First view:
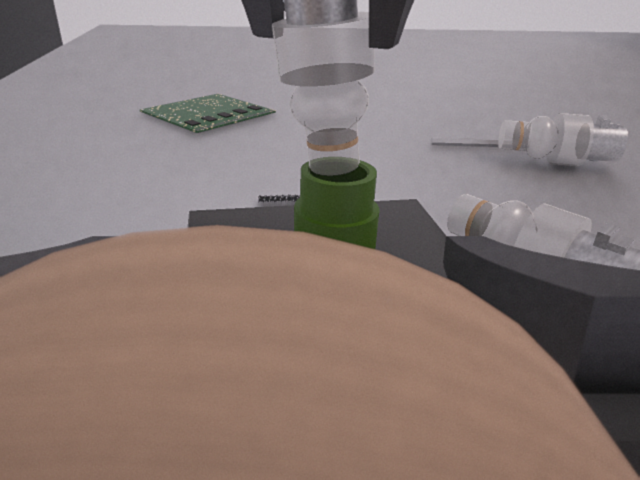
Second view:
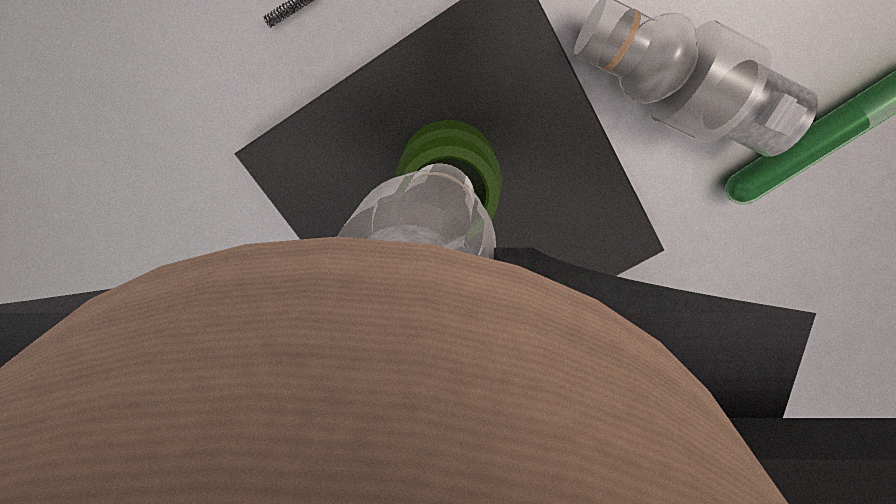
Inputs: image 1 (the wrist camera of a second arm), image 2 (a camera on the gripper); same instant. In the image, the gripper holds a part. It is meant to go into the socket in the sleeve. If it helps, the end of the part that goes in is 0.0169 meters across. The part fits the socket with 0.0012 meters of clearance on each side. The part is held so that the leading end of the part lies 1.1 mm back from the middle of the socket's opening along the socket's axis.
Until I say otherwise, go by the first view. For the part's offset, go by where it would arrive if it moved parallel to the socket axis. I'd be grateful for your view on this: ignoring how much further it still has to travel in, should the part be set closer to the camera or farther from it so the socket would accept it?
closer
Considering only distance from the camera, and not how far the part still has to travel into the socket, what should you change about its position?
Move it closer to the camera
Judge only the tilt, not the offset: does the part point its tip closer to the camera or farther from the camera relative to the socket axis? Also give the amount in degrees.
1 degree farther
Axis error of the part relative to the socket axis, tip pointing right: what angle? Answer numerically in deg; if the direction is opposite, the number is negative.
7
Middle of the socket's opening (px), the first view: (338, 170)
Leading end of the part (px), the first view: (334, 165)
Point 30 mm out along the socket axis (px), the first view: (343, 78)
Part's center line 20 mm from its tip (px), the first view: (329, 106)
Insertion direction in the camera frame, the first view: [-0.03, 0.86, 0.50]
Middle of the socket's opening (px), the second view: (448, 196)
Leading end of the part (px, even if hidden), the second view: (441, 195)
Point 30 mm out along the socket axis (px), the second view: (448, 236)
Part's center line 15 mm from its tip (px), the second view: (433, 216)
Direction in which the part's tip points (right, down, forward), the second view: [0.11, -0.42, 0.90]
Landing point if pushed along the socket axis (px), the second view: (441, 194)
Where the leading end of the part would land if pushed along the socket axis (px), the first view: (334, 168)
